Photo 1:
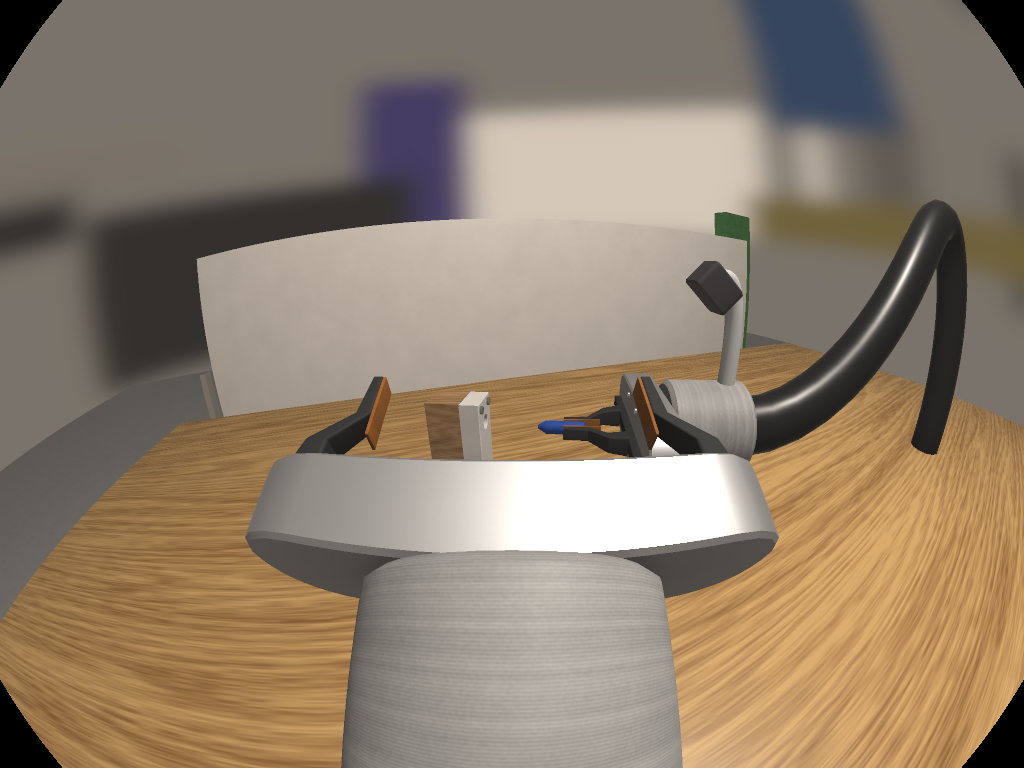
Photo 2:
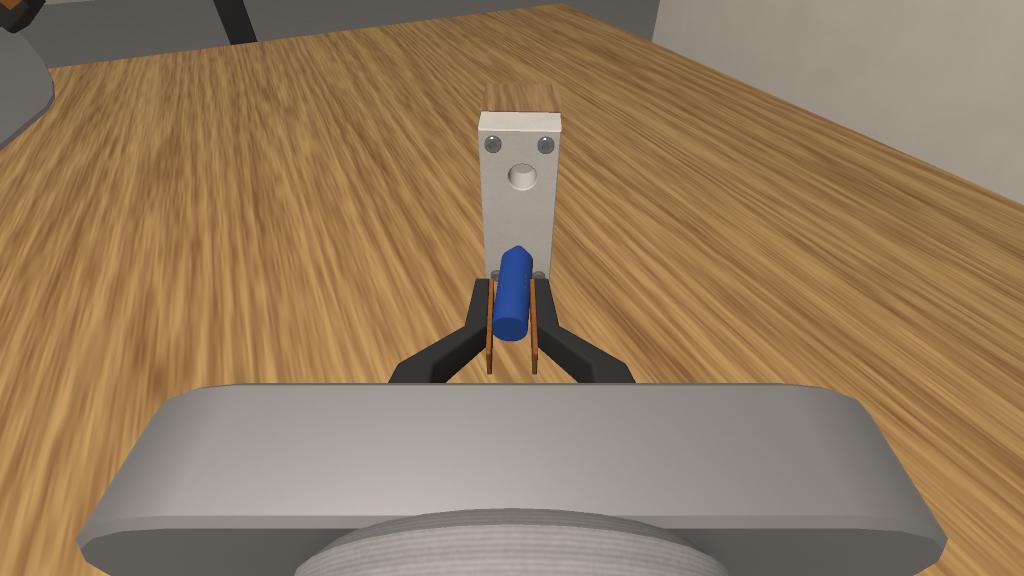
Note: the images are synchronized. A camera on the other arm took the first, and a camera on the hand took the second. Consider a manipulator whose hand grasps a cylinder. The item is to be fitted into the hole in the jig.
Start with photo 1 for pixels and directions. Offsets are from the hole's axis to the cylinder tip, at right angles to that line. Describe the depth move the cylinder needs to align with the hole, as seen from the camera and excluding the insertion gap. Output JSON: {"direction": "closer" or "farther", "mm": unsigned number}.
{"direction": "closer", "mm": 0.8}
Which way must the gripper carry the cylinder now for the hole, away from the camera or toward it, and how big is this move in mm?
Toward the camera, 0.8 mm.
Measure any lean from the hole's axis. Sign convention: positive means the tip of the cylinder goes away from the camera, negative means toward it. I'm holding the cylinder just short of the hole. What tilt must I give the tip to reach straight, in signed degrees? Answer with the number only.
-2.4
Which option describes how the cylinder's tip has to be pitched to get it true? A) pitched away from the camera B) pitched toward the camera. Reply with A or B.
B
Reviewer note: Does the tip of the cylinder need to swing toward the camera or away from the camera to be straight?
The tip needs to swing 2.4° toward the camera.
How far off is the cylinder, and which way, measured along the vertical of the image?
2.3 mm toward the bottom
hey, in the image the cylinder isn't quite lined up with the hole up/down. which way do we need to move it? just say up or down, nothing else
up
